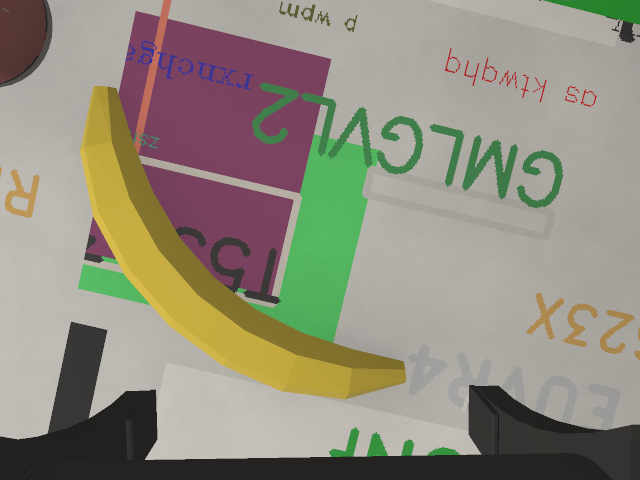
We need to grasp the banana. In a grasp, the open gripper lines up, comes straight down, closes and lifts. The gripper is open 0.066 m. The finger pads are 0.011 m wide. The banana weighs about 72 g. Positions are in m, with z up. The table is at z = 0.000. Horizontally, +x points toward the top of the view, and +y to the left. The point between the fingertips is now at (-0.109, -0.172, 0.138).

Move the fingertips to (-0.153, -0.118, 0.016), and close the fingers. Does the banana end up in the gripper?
No

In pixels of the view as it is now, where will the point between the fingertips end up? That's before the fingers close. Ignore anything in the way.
(184, 408)
